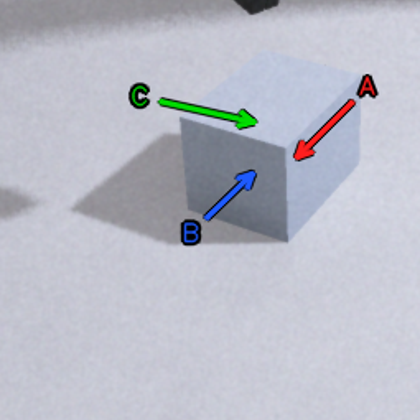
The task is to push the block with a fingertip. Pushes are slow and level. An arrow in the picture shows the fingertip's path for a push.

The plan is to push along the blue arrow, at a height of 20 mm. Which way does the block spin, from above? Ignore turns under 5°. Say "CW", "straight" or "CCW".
straight
